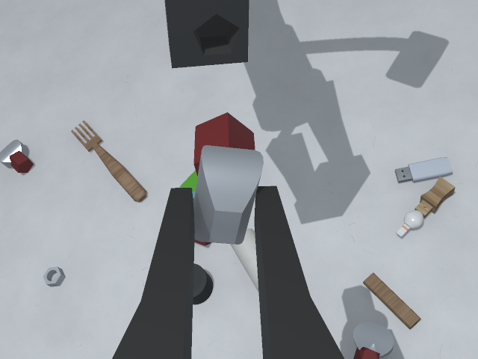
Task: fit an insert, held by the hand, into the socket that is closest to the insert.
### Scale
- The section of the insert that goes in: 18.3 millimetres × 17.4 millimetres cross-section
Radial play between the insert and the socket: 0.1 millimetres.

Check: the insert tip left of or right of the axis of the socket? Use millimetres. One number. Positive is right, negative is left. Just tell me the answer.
-6

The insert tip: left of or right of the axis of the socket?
Left

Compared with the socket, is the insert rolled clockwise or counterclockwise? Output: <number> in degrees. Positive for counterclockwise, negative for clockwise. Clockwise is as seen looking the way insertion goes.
-9

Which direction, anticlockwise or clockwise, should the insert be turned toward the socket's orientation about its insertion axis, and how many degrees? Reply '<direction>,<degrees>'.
anticlockwise,9

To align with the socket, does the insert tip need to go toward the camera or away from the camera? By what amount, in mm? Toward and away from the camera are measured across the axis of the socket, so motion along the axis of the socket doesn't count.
Away, 1 mm

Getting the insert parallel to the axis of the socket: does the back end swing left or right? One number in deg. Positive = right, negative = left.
7

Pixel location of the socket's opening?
[216, 36]

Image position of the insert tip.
[223, 135]

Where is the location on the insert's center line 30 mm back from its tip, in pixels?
[224, 205]

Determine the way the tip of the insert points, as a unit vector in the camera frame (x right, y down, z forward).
[-0.03, -0.70, 0.71]

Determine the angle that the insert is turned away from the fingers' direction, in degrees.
1°

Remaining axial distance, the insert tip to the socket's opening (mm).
62 mm

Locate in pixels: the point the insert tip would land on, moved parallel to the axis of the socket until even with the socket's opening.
[201, 37]

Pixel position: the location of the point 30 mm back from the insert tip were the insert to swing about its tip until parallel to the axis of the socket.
[238, 203]
